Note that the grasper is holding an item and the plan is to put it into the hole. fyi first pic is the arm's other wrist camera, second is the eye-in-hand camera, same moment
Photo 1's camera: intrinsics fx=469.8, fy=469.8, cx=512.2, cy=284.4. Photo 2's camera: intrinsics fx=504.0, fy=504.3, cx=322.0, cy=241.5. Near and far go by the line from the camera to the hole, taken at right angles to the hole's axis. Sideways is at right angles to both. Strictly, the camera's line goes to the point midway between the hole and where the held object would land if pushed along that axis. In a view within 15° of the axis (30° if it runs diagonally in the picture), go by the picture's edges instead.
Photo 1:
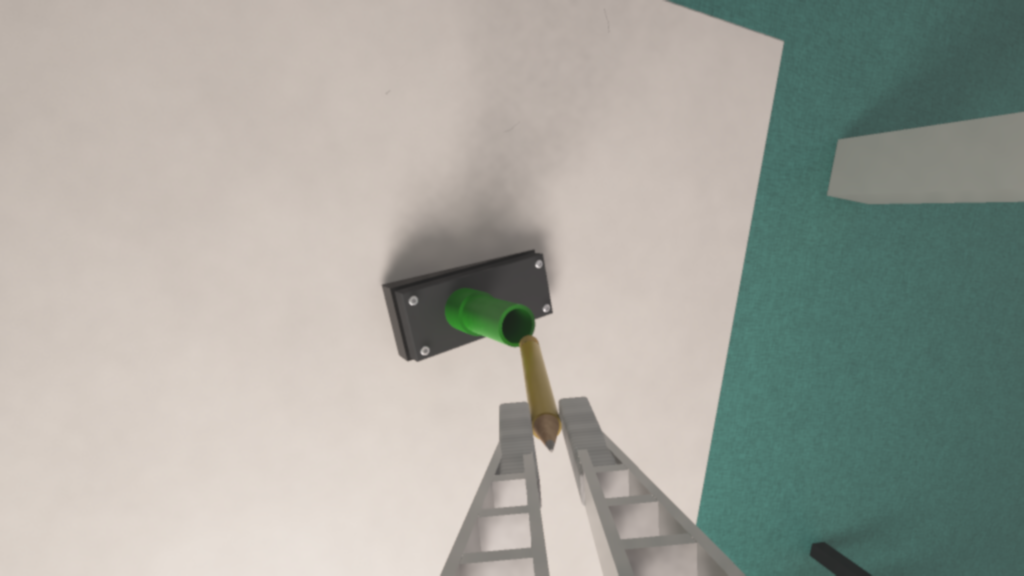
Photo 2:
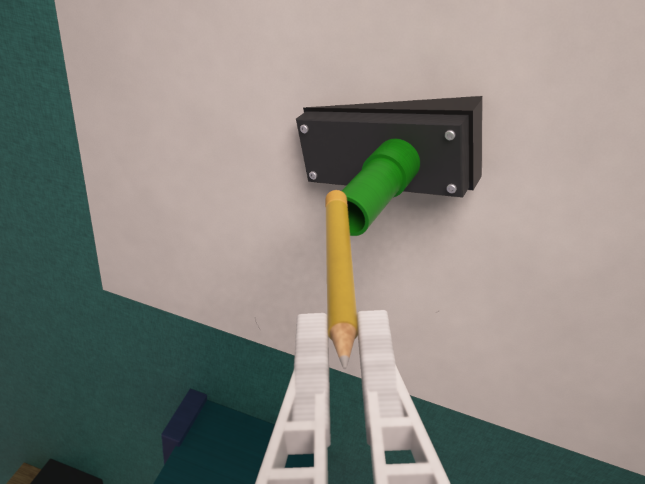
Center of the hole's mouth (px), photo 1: (517, 325)
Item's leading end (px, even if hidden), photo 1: (529, 344)
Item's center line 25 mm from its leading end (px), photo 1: (532, 361)
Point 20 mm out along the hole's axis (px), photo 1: (540, 333)
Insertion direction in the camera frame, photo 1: [-0.51, -0.09, 0.85]
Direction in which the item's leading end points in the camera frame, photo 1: [-0.03, -0.18, 0.98]
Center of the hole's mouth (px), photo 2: (348, 216)
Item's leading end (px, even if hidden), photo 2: (336, 198)
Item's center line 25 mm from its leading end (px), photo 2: (337, 229)
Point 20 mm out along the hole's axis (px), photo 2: (327, 240)
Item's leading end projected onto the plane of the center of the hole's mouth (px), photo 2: (338, 196)
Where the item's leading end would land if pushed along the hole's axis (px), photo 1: (526, 343)
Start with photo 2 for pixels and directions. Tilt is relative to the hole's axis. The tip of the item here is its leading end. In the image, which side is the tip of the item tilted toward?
Left
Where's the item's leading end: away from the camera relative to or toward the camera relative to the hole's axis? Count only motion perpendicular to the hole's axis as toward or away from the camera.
Toward
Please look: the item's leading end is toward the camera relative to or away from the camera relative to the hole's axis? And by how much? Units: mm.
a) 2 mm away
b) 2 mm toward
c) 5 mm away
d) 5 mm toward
d
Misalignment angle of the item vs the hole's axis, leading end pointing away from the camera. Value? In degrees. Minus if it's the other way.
20
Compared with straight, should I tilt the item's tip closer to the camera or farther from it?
Closer to the camera.
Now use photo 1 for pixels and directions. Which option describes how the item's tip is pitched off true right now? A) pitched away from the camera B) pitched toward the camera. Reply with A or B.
A
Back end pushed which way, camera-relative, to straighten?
Away from the camera.
